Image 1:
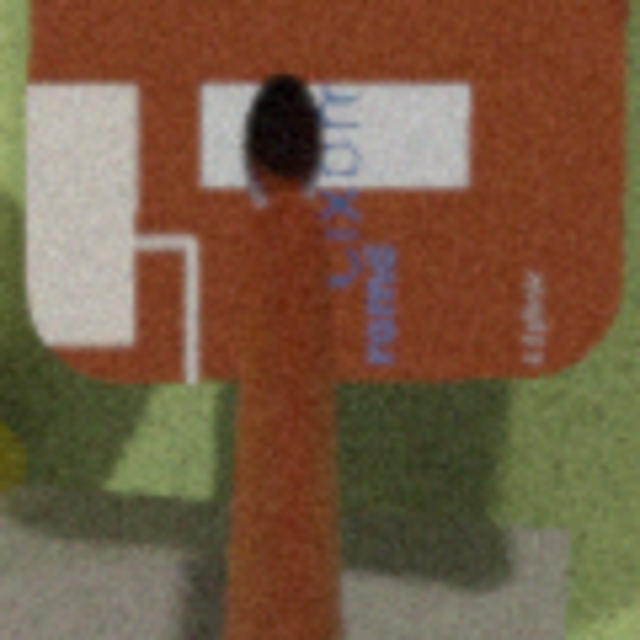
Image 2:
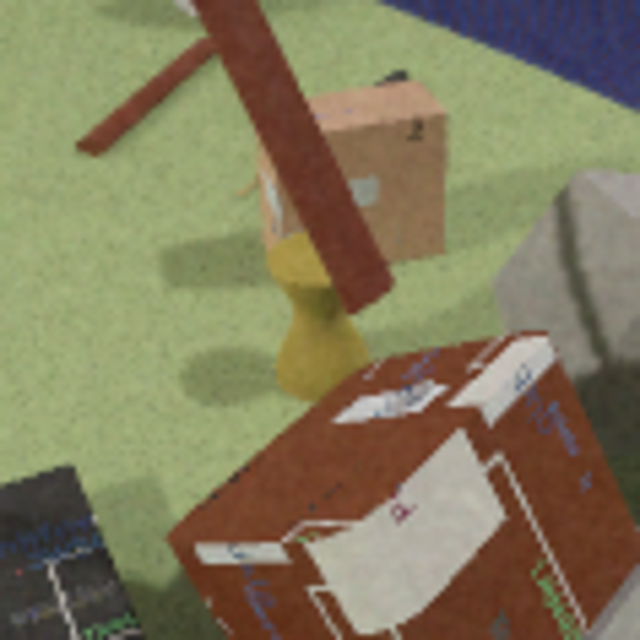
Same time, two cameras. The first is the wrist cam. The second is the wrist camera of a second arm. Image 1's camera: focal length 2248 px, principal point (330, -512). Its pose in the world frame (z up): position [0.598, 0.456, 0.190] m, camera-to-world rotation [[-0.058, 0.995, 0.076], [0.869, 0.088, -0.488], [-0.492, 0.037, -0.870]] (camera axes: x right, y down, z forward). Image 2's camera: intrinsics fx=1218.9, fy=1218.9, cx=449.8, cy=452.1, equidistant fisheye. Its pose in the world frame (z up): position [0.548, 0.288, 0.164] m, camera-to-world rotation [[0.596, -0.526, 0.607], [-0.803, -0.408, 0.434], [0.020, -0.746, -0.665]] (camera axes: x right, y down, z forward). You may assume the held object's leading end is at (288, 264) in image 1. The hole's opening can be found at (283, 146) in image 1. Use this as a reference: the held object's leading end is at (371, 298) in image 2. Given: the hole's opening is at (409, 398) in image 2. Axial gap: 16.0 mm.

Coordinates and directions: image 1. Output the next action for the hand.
Shift the held object 2.5 mm toward the camera. Then push it straight in.
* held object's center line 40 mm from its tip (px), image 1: (285, 572)
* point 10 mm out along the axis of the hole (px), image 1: (286, 194)
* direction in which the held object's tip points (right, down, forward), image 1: [-0.01, -0.04, 1.00]
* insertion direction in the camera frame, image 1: [-0.04, -0.05, 1.00]
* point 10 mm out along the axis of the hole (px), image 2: (379, 341)
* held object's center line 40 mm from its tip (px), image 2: (251, 54)
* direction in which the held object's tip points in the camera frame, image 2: [0.41, 0.83, 0.38]
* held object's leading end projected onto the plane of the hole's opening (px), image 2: (418, 390)
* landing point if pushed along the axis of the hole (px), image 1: (283, 179)

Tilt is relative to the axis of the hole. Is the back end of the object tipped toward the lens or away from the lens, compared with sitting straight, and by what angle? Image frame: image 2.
Toward the lens, 2°

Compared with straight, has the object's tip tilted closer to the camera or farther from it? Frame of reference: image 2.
Farther from the camera.
